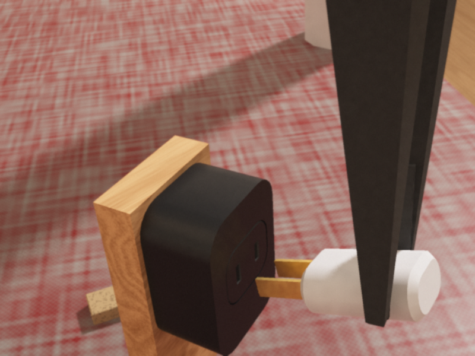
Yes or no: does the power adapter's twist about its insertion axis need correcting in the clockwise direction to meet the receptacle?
No
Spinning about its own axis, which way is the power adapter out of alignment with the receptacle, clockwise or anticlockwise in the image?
It's out clockwise.
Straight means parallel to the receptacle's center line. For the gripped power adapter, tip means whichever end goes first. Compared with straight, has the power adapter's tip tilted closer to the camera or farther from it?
Farther from the camera.
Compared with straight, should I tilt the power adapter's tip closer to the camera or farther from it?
Closer to the camera.
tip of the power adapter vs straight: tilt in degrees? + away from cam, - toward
+13°
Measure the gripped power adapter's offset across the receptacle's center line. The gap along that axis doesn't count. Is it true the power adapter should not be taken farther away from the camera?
Yes
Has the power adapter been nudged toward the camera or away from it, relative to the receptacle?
Away from it
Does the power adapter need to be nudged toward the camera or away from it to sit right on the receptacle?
Toward it
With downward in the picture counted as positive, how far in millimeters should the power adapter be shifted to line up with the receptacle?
-2.8 mm
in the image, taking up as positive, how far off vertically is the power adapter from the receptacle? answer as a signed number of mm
-2.8 mm
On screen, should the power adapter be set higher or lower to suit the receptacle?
higher
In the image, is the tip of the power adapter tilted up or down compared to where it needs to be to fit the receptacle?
down
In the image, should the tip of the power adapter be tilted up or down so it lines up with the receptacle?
up
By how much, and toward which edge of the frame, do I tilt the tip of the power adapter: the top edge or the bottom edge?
13° toward the top edge
